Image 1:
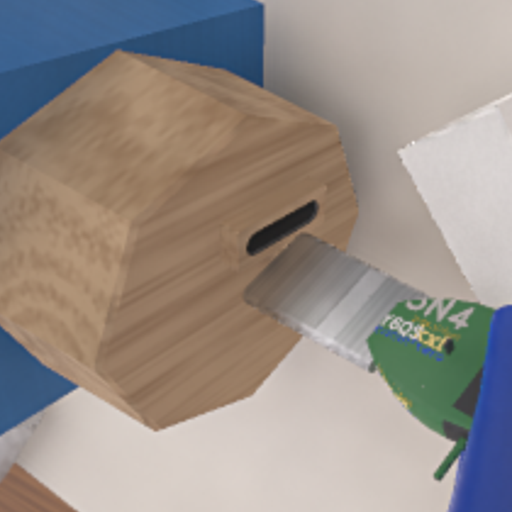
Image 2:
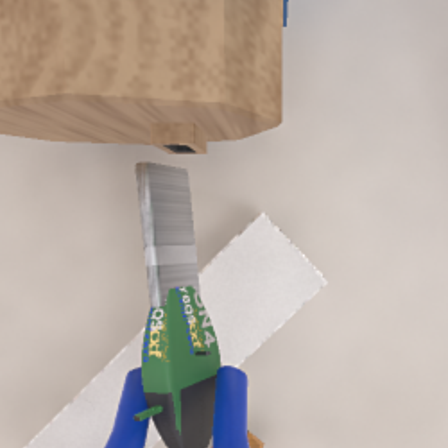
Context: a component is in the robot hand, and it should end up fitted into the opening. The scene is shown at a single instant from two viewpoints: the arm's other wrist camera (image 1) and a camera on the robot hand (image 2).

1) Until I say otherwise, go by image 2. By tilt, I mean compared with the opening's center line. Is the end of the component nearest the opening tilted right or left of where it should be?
left

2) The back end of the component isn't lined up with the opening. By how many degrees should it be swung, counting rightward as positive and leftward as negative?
-4°

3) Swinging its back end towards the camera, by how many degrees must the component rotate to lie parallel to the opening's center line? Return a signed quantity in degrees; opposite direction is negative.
-5

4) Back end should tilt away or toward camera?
away

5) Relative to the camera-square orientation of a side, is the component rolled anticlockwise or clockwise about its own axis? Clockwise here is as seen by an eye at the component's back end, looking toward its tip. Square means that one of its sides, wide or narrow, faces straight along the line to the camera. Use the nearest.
Anticlockwise

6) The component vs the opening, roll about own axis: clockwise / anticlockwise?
Anticlockwise

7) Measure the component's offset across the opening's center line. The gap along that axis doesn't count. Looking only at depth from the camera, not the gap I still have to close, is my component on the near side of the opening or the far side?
It's on the near side.

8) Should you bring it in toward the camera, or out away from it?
Out away from it

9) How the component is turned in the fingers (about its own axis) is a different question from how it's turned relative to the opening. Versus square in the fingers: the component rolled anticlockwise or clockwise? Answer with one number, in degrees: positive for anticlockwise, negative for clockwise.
26

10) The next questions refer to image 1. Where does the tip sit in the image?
[275, 266]

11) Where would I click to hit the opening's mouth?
[284, 227]

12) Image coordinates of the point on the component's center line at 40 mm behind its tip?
[476, 374]

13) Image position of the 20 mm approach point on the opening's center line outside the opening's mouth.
[383, 279]

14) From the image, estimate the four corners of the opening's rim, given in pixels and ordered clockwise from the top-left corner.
[248, 237], [317, 199], [316, 217], [249, 256]

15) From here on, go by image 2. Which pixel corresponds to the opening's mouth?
[181, 149]

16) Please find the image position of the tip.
[162, 166]

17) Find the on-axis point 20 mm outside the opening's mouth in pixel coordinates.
[184, 251]

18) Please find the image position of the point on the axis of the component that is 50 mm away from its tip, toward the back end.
[189, 421]

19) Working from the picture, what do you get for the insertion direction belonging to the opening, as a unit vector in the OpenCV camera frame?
[0.00, -0.97, -0.24]

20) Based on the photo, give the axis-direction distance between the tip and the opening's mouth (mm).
3.7 mm

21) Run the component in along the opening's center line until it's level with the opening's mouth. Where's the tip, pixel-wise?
[161, 146]

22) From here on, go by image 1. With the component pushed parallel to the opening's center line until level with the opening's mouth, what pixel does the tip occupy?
[256, 256]

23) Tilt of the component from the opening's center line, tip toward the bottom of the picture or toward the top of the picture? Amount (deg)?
0°

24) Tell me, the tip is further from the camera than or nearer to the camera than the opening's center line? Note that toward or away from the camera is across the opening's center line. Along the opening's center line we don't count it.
Nearer

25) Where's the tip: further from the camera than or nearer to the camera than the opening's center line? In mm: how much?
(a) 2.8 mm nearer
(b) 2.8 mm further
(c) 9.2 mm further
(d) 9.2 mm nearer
a
